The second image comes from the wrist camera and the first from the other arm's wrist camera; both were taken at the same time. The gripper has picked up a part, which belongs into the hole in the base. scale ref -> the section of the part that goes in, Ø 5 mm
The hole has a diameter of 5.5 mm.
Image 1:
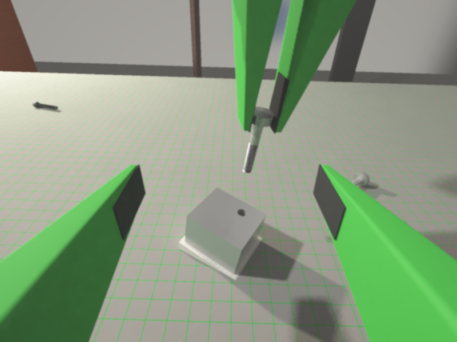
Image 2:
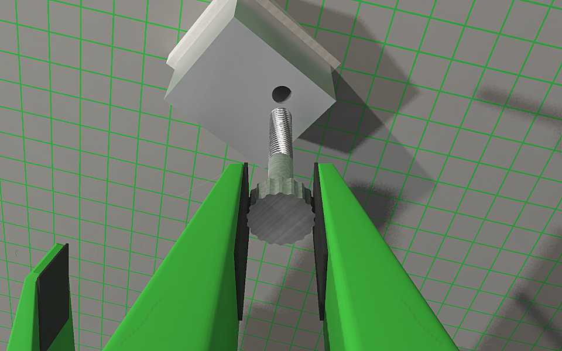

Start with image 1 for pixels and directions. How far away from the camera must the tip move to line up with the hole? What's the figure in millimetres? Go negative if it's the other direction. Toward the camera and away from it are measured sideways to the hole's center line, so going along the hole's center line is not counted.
-7
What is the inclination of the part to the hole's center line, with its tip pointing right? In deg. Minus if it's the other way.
0
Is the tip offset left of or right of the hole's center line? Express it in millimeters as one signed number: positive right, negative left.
-3
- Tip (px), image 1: (247, 170)
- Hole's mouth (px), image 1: (241, 212)
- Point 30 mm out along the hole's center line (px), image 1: (252, 174)
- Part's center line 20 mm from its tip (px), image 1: (254, 140)
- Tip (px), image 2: (280, 116)
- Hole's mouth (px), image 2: (281, 94)
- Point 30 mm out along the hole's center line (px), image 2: (282, 157)
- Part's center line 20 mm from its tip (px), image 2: (280, 168)
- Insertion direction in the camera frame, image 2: [0.00, -0.59, 0.81]
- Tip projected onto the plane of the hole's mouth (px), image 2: (280, 67)
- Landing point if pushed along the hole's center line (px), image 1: (238, 202)
